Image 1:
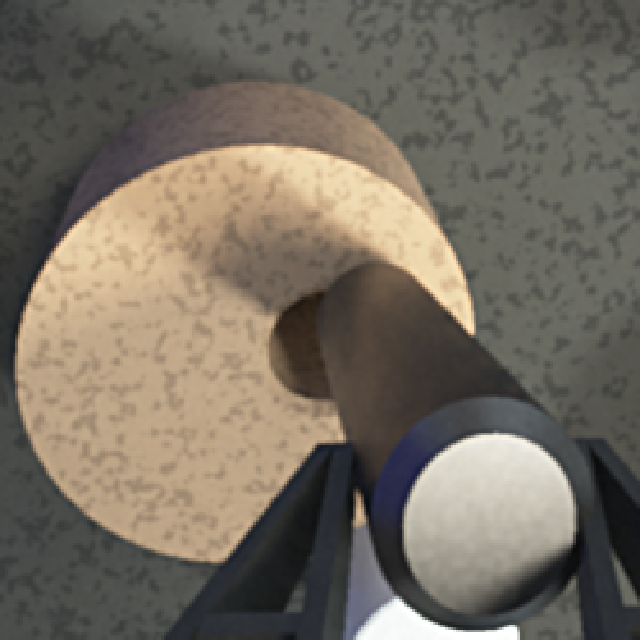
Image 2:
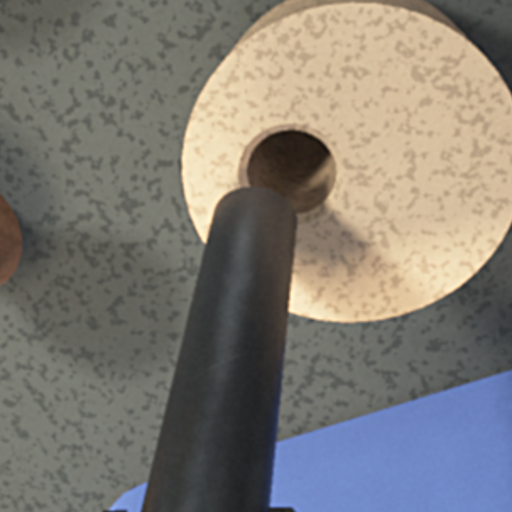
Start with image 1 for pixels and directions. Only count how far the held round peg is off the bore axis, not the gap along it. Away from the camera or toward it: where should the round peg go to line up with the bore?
Away from it

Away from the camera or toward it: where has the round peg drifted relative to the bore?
Toward it

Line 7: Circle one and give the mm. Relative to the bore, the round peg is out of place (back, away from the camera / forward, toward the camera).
Forward, toward the camera, 5.2 mm

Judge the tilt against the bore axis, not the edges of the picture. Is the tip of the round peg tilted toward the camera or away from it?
away

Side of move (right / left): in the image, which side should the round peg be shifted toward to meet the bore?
Left

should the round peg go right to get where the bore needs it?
no
